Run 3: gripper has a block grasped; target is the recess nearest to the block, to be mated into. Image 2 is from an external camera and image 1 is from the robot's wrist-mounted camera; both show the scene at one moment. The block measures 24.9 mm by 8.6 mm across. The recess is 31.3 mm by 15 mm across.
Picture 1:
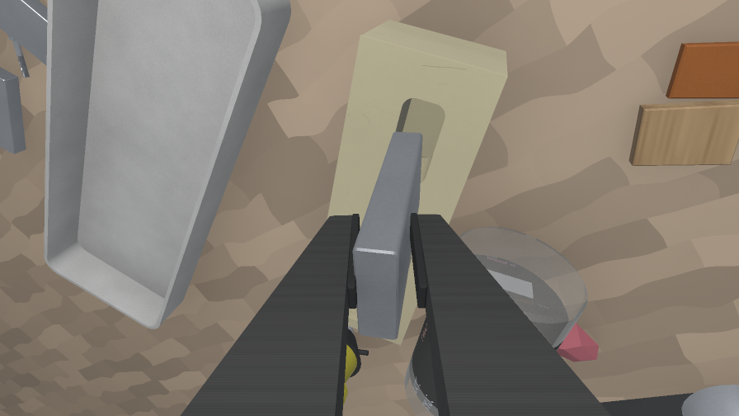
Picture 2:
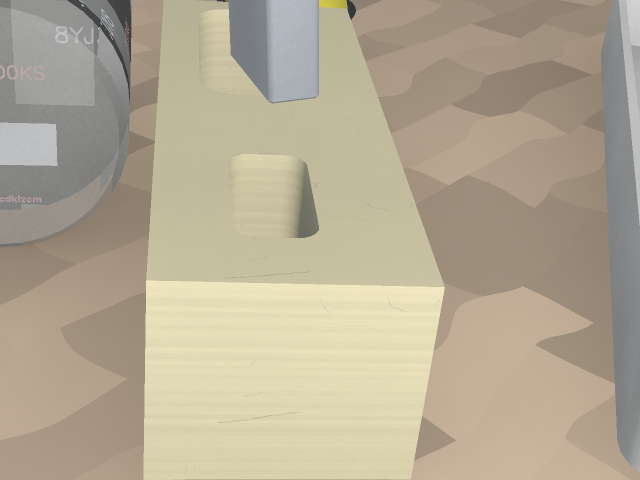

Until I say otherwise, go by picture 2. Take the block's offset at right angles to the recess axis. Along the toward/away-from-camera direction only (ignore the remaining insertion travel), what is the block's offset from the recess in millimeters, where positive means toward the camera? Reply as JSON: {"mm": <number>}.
{"mm": 1.5}

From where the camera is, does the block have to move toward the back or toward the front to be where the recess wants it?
back

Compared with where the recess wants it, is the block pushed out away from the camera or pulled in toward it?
Pulled in

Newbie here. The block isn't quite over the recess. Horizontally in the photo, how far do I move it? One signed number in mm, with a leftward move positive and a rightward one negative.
-1.4 mm

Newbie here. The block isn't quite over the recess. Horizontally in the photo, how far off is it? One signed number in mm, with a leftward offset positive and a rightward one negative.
+1.4 mm

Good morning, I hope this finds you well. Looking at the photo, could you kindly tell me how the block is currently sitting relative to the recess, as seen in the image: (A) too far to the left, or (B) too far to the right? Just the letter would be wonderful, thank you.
A

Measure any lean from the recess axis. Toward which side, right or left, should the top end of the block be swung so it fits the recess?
right

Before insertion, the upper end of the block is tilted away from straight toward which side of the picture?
Left

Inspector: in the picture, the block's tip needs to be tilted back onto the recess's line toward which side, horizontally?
Left

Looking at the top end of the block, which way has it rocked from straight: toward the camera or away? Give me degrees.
Away from the camera, 2°

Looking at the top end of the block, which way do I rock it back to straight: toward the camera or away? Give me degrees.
Toward the camera, 2°

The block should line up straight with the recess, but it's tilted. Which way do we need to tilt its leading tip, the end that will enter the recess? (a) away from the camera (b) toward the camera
a

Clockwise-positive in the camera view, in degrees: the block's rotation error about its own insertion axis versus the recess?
-13°

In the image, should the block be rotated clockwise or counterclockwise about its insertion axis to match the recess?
clockwise
